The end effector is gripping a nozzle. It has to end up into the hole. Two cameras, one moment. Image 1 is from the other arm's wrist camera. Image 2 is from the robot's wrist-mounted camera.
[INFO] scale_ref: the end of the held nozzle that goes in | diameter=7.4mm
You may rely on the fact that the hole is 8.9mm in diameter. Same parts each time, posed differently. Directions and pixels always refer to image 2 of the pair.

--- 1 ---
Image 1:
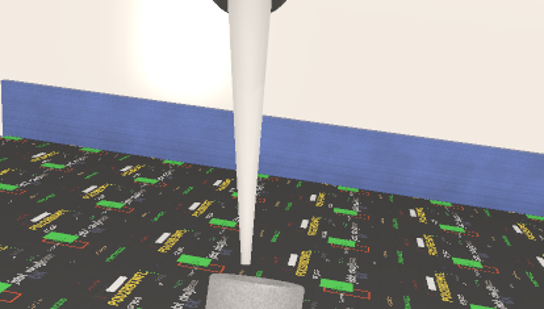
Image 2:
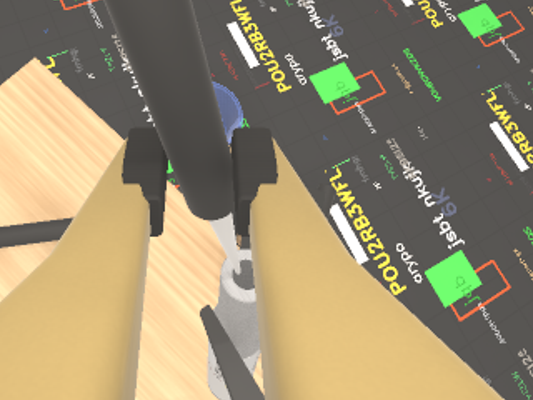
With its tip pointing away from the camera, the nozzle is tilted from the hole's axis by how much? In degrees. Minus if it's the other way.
0
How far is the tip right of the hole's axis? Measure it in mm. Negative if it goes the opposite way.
-3
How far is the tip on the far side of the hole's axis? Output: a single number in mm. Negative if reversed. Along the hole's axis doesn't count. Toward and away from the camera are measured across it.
-1
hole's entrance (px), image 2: (246, 274)
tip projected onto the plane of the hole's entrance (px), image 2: (238, 274)

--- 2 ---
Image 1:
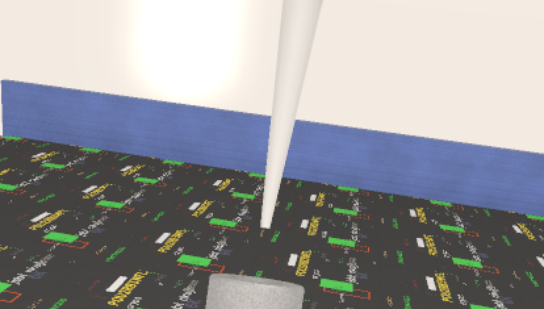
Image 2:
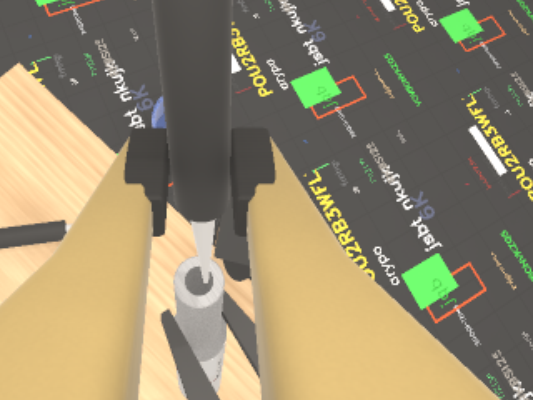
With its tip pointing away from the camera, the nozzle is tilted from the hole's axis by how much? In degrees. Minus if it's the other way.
-5
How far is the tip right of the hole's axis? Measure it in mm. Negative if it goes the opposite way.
2
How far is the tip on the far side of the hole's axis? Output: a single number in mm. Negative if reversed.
-3
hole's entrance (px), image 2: (199, 280)
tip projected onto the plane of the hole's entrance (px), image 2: (205, 290)

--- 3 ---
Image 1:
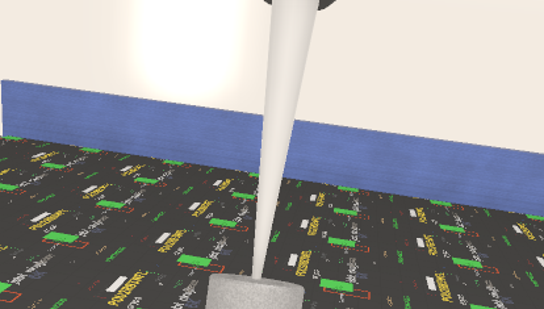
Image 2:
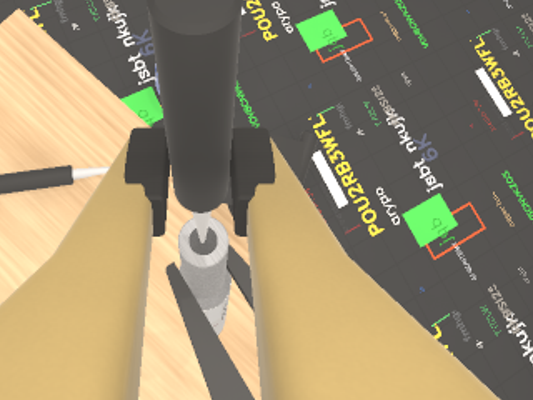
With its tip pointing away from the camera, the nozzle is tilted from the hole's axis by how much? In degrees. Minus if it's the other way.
0
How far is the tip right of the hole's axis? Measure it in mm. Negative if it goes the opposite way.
0
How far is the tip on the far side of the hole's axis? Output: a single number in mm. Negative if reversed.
0
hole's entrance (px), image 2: (203, 240)
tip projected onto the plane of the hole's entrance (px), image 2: (202, 240)
